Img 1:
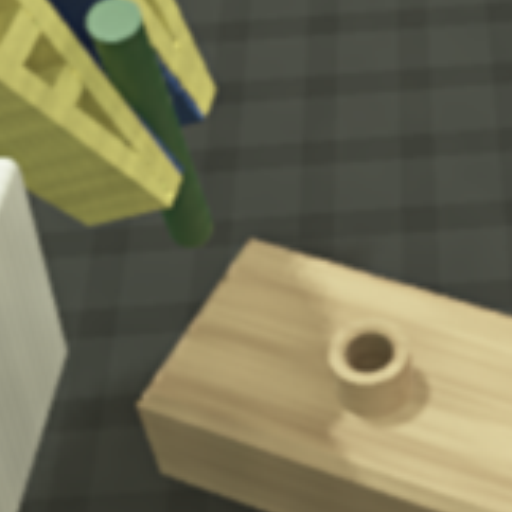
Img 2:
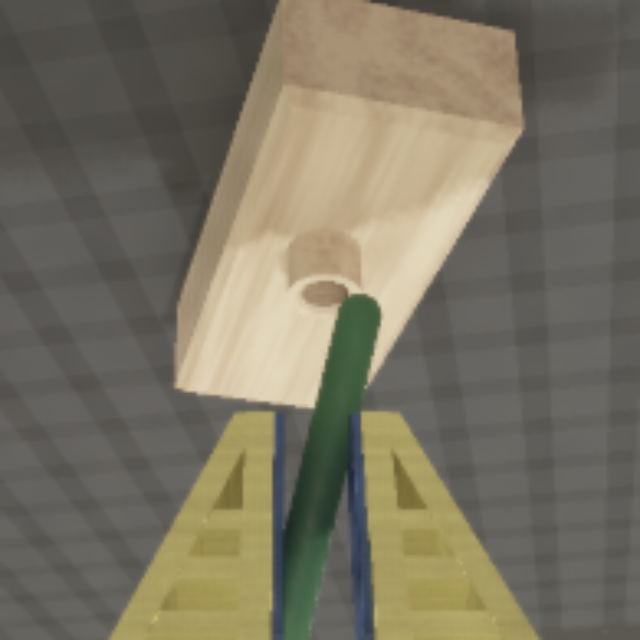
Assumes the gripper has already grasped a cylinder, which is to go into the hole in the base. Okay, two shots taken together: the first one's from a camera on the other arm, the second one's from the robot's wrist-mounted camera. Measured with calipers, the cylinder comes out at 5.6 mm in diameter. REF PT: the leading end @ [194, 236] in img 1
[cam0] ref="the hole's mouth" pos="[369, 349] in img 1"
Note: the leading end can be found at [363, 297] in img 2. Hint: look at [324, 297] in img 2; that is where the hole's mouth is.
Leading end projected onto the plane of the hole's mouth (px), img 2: [360, 197]
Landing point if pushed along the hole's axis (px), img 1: [215, 311]
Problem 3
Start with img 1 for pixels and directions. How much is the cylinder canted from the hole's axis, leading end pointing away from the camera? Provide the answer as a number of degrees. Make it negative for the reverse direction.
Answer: 13
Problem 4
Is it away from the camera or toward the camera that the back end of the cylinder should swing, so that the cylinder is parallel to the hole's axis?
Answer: Away
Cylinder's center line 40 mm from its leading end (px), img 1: [130, 61]
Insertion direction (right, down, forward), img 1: [0.05, 0.70, 0.71]
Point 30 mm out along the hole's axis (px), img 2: [327, 481]
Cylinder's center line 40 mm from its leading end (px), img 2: [294, 593]
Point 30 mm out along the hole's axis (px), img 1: [343, 197]
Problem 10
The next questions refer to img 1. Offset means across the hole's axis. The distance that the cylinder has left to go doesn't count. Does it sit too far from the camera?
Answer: Yes.
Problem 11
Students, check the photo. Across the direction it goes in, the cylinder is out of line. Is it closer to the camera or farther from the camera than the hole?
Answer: Farther
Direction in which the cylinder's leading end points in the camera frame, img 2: [0.22, -0.90, 0.37]
